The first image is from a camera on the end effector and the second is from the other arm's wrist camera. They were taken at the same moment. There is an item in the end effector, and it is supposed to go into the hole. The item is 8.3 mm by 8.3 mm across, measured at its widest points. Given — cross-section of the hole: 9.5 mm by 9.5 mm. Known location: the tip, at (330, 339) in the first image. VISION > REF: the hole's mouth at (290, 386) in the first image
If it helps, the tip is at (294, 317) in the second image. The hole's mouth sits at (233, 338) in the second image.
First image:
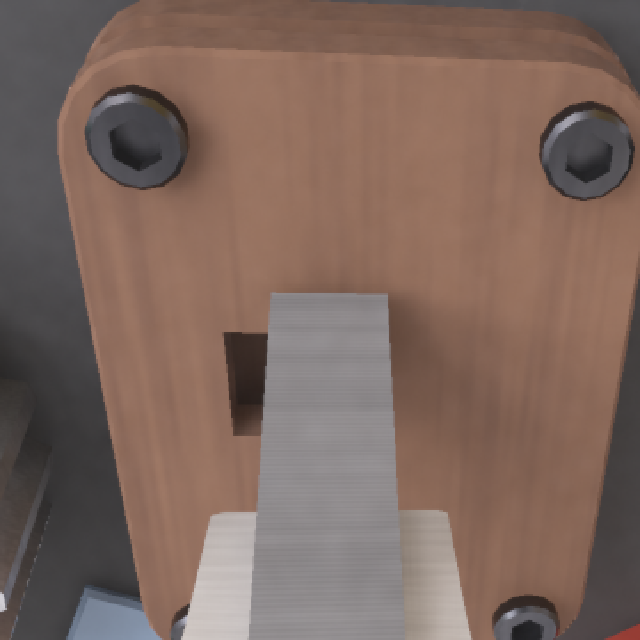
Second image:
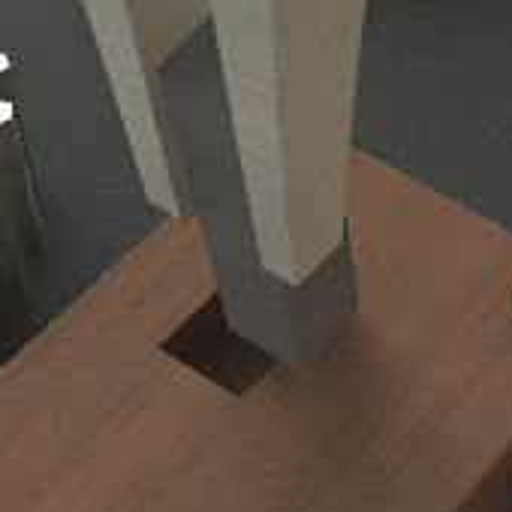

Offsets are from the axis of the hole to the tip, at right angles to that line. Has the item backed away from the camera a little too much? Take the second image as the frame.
Yes

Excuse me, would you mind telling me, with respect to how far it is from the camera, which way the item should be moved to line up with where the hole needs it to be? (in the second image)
Nearer the camera

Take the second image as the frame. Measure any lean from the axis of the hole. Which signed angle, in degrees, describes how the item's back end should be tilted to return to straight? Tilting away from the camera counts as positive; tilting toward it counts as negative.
+5°

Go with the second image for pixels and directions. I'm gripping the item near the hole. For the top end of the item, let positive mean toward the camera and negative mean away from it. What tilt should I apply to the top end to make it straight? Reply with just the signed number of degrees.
-5

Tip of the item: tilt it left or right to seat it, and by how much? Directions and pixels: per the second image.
Left by 4°

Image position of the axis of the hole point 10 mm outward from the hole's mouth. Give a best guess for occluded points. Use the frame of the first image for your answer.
(285, 464)

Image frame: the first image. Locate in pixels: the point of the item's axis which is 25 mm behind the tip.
(329, 600)

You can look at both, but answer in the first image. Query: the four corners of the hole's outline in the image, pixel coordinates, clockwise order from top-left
(223, 332), (351, 333), (352, 435), (233, 435)

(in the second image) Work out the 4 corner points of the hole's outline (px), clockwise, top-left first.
(156, 347), (226, 280), (309, 329), (240, 399)

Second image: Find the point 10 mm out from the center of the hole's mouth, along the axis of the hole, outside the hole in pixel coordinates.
(224, 265)

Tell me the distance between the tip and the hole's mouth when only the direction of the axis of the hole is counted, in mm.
0.7 mm

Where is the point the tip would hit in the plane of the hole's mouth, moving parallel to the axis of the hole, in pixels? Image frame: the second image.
(295, 321)

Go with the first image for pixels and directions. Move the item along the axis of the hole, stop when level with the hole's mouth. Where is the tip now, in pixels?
(331, 334)
